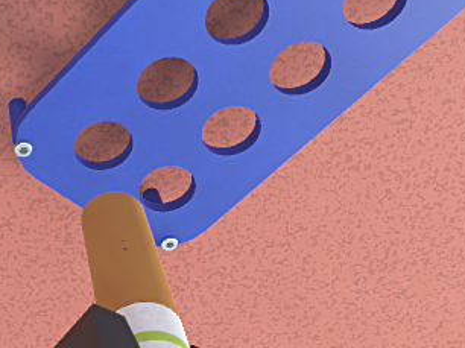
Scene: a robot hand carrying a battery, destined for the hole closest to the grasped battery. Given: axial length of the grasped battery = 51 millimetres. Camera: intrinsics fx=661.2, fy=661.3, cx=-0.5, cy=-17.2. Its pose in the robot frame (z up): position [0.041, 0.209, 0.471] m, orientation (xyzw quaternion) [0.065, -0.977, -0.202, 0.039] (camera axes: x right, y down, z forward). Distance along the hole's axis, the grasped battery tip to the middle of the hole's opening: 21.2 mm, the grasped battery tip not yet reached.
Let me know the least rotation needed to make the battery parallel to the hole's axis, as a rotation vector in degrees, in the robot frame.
[-5, -3, 0]
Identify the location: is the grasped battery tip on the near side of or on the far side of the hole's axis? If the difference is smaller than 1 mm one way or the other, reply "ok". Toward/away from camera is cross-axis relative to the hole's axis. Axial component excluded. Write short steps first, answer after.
Leading end at x=112, y=217, hole at x=103, y=145
Gap along the axis ≈ 21.2 mm
Pushed straight in, it lands at x=95, y=156
Its miss has a component of 8.4 px to the far side
Scale that way ≈ 3.21 px/mm
Offset = 8.4 / 3.21 = 2.6 mm
=> far side
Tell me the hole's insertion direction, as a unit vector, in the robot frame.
[0.00, 0.00, -1.00]
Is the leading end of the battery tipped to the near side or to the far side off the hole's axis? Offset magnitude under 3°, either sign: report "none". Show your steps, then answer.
If it were straight, the battery would be seen about 45° from end-on
It's seen about 39° from end-on
Its tail end leans 45 - 39 = 6° to the near side, so its leading end points to the far side
=> far side
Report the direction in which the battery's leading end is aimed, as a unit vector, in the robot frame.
[-0.06, 0.08, -0.99]
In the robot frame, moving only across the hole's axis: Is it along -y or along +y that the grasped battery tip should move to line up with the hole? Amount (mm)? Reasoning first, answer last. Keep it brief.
Move right ≈ 2.7 mm, along [-0.91, -0.42, 0.00]
Move to the far side ≈ -2.6 mm, along [-0.42, 0.91, 0.00]
y: 2.7 × -0.42 + -2.6 × 0.91 = -3.5 mm
=> -y, 3.5 mm
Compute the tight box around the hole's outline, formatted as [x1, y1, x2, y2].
[73, 121, 132, 170]
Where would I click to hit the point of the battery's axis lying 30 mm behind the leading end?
x=140, y=326
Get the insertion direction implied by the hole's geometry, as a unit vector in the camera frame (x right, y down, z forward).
[-0.05, -0.40, 0.92]
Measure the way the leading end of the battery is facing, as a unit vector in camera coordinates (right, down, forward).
[0.00, -0.31, 0.95]
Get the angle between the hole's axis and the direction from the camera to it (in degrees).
39°
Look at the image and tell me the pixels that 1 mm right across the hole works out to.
4.0
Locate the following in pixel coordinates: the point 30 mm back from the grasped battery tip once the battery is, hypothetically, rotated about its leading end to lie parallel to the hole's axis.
x=146, y=337
